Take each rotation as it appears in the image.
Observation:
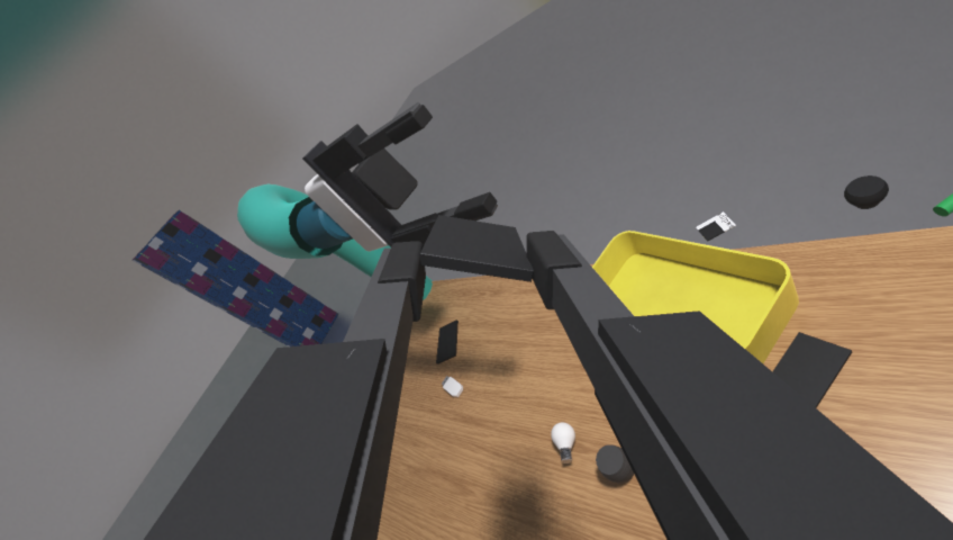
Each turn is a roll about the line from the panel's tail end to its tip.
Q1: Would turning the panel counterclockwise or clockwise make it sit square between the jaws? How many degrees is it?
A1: 13.0° counterclockwise
